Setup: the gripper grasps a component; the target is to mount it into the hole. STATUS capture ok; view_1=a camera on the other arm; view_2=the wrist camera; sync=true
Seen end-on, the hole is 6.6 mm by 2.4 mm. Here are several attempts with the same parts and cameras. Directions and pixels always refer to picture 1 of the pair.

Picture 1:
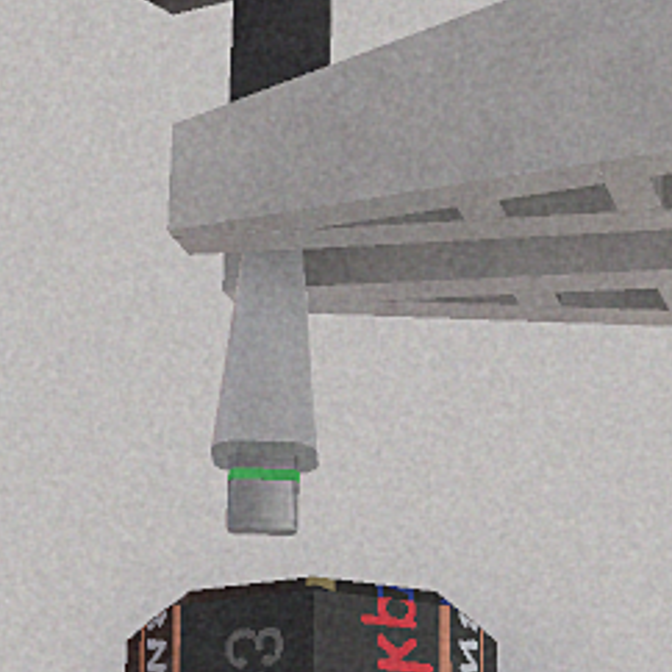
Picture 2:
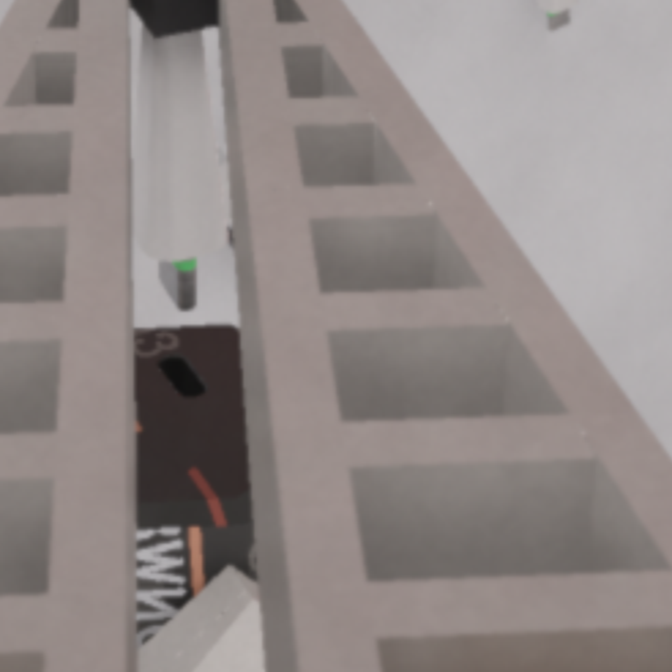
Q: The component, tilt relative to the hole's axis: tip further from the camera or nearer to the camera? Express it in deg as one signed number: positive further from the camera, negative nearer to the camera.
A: -1
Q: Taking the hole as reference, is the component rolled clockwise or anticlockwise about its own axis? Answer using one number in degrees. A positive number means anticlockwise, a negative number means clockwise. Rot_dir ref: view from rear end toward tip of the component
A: -3
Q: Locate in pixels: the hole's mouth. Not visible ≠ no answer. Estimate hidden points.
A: [261, 631]
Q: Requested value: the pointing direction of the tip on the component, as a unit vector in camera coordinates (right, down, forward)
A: [-0.03, 0.97, -0.23]

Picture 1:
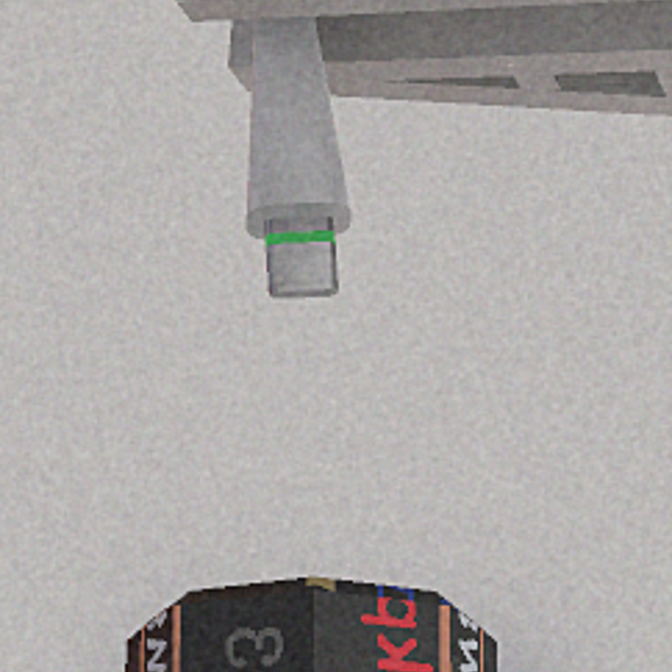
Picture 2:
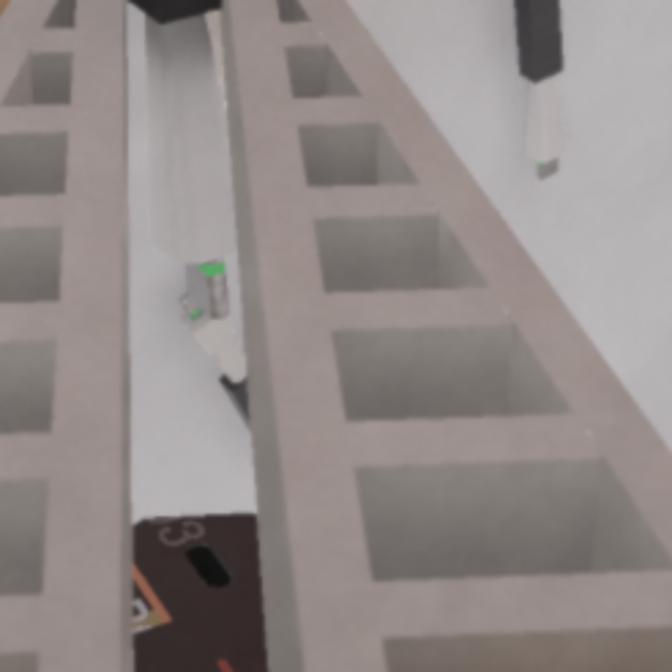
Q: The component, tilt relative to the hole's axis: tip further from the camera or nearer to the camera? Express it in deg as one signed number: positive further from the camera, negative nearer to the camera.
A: 2
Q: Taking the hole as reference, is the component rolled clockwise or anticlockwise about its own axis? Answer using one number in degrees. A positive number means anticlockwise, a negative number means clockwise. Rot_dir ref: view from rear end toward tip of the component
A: 1
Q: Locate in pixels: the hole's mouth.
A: [261, 631]
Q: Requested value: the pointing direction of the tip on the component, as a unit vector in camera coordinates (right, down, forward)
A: [0.07, 0.98, -0.16]

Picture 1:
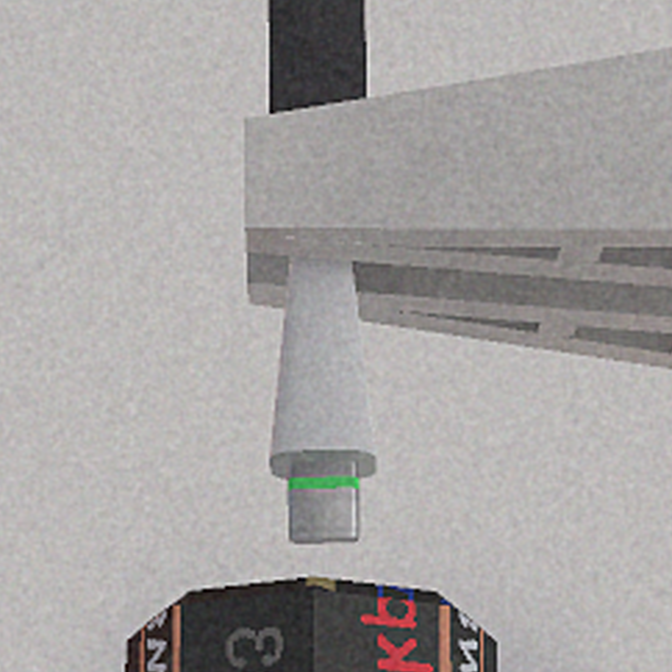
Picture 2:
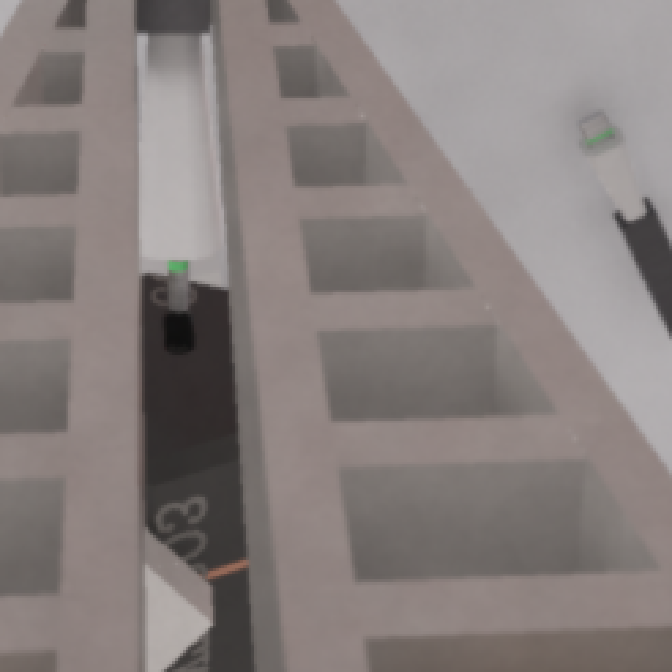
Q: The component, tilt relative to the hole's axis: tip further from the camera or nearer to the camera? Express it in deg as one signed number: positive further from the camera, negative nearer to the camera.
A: 0
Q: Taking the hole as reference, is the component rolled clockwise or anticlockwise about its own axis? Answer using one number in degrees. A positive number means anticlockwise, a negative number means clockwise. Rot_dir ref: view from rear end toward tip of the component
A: -3
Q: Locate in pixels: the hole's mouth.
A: [261, 631]
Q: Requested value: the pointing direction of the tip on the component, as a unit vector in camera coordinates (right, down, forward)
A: [0.02, 0.98, -0.20]

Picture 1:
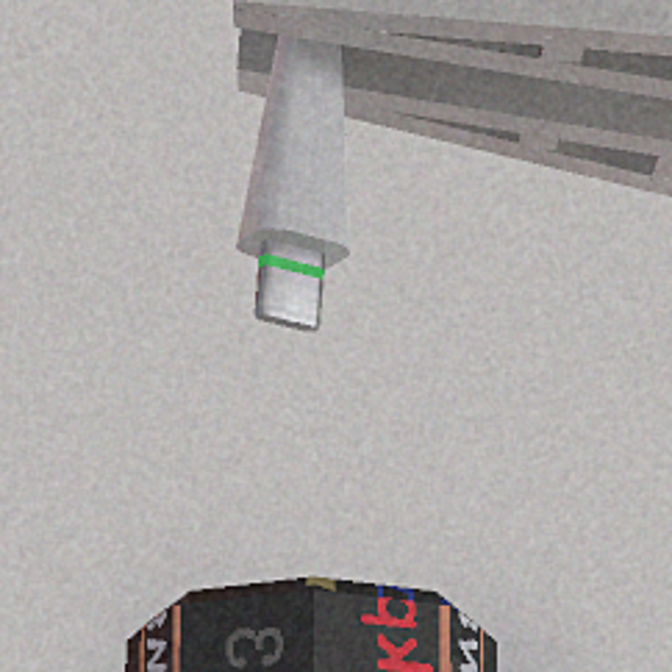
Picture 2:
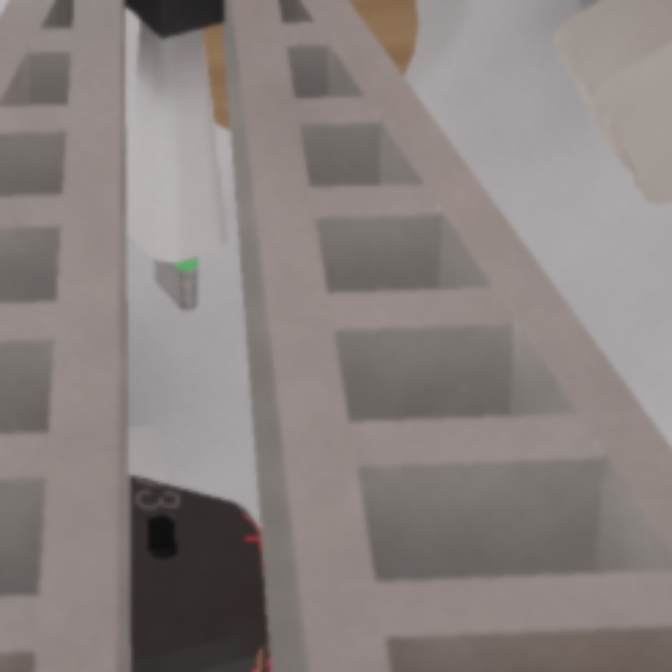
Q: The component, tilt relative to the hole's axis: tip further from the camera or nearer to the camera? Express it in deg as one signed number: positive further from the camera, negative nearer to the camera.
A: 4
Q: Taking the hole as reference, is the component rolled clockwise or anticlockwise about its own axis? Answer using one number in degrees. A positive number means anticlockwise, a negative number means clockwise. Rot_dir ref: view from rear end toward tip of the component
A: 27
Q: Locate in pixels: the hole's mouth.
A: [261, 631]
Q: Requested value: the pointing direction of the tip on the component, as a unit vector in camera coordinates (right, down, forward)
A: [-0.07, 0.99, -0.14]

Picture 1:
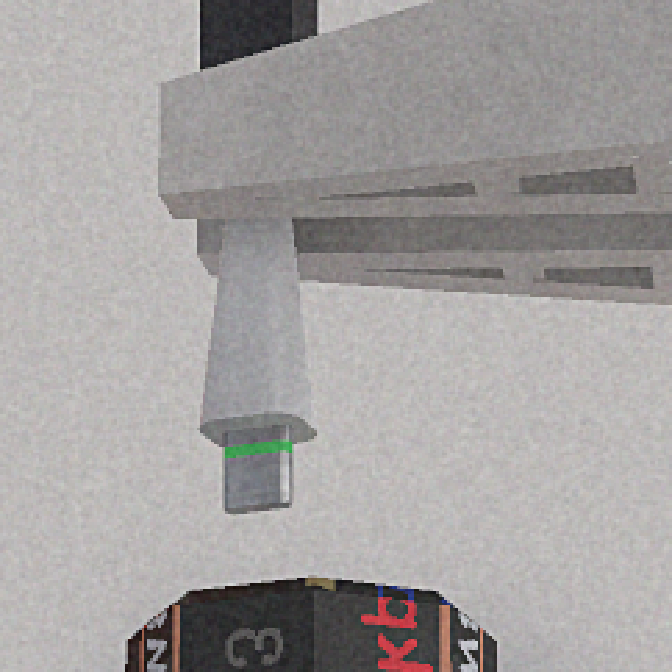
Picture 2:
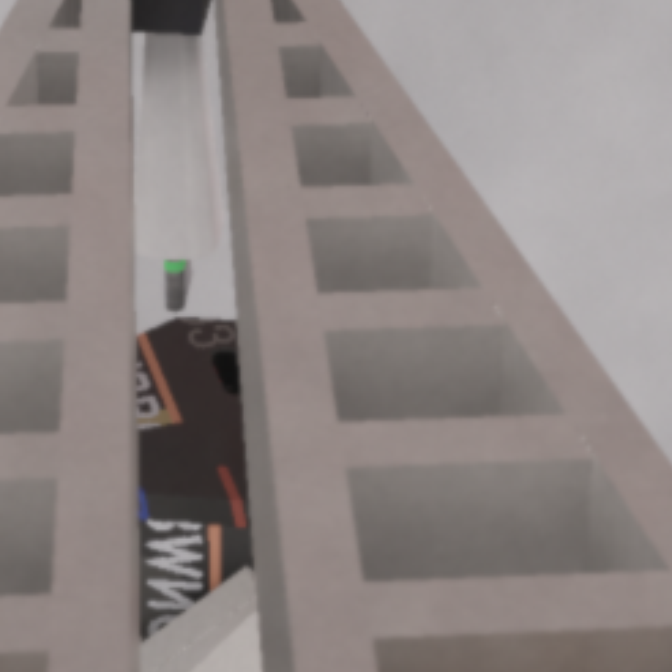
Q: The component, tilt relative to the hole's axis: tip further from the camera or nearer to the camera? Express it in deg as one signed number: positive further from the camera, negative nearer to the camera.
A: 0
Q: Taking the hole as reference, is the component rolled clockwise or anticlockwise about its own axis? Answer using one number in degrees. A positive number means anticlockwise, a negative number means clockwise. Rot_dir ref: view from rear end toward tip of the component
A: -23
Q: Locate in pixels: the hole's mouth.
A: [261, 631]
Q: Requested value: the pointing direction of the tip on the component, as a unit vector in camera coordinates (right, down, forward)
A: [0.01, 0.98, -0.20]
